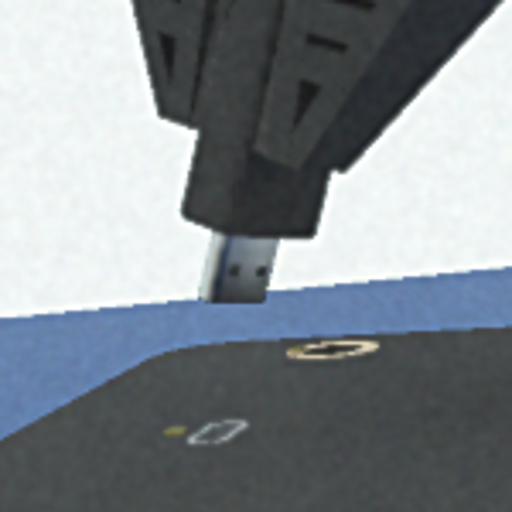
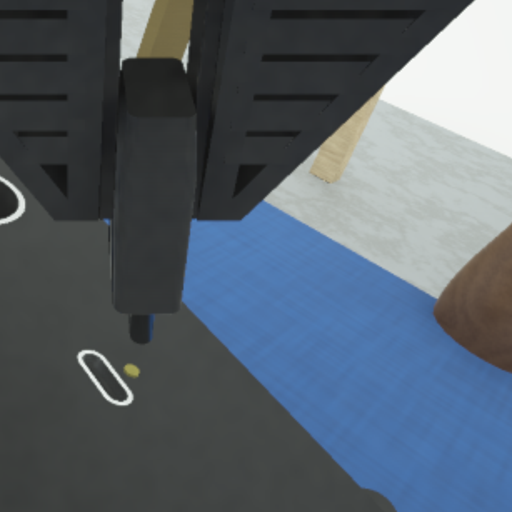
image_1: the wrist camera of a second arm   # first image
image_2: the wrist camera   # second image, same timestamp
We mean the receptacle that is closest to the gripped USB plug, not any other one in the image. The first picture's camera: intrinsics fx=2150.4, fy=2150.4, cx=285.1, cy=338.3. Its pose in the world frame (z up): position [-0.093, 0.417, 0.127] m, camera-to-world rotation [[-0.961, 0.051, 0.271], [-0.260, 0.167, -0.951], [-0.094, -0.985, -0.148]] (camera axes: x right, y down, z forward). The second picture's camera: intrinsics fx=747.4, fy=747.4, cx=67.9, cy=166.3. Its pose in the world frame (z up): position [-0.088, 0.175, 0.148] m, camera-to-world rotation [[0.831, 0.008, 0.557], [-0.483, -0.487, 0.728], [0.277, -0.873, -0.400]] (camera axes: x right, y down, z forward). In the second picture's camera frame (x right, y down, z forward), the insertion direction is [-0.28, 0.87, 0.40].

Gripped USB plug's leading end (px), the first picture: (230, 300)
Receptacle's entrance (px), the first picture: (217, 432)
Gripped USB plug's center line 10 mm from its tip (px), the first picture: (254, 198)
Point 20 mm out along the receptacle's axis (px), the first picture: (196, 222)
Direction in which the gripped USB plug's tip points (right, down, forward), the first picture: [-0.23, 0.95, 0.21]
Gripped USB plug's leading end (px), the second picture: (138, 317)
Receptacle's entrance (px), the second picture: (104, 376)
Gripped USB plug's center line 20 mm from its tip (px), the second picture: (149, 175)
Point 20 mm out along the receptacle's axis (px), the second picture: (156, 243)
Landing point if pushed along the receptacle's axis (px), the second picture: (107, 396)
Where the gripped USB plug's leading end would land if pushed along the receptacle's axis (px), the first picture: (243, 425)

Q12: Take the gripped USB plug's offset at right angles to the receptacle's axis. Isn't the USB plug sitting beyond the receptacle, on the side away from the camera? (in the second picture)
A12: No

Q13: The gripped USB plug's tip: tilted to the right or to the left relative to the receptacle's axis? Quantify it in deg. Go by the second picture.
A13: 12 degrees right

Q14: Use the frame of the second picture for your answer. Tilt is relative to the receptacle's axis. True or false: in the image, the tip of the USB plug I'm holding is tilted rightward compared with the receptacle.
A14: True

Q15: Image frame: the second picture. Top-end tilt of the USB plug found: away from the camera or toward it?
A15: The top end is tilted 15° toward the camera.

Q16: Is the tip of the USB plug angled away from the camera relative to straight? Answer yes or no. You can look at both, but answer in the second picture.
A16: yes

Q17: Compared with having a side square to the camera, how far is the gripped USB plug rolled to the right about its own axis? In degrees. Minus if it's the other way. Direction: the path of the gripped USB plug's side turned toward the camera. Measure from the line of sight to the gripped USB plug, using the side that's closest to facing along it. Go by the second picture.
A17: +8

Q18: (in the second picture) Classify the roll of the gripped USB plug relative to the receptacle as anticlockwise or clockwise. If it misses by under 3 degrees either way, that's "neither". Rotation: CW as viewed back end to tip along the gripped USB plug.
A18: Clockwise

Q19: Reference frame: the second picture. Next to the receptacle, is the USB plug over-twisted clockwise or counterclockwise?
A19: clockwise

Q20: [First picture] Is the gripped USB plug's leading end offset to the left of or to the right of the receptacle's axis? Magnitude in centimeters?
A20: 0.2 cm right

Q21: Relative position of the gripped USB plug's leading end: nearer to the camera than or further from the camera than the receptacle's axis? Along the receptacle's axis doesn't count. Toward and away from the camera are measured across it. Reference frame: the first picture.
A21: Further

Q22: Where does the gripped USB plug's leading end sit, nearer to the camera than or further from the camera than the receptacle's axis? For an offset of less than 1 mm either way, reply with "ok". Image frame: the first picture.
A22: Further
